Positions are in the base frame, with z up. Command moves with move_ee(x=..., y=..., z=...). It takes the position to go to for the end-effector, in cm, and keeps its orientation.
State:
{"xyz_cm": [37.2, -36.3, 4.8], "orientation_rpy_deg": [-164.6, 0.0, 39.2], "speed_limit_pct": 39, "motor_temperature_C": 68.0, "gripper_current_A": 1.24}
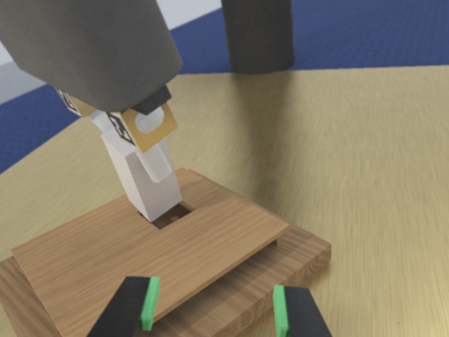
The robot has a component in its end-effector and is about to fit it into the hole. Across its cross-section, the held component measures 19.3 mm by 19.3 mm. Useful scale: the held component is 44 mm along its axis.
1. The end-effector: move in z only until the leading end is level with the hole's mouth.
move_ee(x=37.2, y=-36.3, z=4.4)
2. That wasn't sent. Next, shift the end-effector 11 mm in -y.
move_ee(x=37.2, y=-37.4, z=4.8)
